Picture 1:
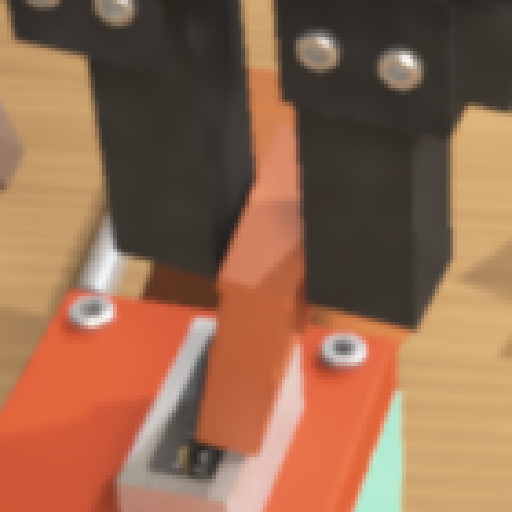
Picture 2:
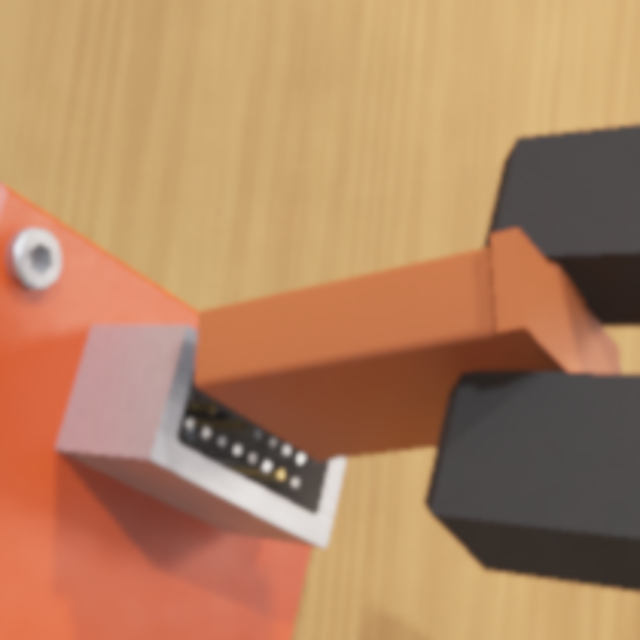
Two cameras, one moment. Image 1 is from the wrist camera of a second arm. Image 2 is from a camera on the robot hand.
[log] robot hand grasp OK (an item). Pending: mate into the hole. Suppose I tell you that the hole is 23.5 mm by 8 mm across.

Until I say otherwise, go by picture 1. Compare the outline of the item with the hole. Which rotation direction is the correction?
Clockwise

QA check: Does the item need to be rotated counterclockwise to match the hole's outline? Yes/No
No

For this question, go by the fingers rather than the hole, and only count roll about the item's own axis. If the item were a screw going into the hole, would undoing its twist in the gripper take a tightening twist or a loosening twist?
It would take a tightening twist of 8 degrees.

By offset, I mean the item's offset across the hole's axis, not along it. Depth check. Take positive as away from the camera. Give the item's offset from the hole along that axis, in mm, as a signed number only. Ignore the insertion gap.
+2.4

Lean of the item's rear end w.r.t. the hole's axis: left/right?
right

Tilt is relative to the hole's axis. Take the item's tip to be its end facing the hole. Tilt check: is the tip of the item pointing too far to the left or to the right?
left

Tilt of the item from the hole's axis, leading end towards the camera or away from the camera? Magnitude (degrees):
9° away

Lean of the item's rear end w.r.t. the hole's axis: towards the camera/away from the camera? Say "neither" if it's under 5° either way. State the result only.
towards
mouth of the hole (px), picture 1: [210, 405]
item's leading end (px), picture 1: [252, 375]
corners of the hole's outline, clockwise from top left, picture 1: [209, 333], [272, 343], [212, 483], [144, 471]
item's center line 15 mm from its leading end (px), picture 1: [269, 289]
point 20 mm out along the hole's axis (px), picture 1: [197, 272]
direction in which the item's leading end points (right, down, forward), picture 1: [-0.14, 0.73, 0.67]
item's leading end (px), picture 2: [260, 390]
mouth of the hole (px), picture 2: [260, 443]
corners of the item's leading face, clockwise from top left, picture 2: [196, 308], [318, 393], [318, 463], [192, 386]
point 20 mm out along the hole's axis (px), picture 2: [452, 458]
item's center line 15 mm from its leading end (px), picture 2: [413, 364]
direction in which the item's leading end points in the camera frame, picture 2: [-0.76, 0.19, 0.62]
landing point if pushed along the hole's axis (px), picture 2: [245, 389]
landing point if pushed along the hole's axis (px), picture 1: [253, 386]

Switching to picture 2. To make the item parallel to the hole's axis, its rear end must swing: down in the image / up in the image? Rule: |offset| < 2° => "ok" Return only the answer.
down

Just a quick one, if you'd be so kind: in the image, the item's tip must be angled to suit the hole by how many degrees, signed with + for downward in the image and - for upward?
-11°
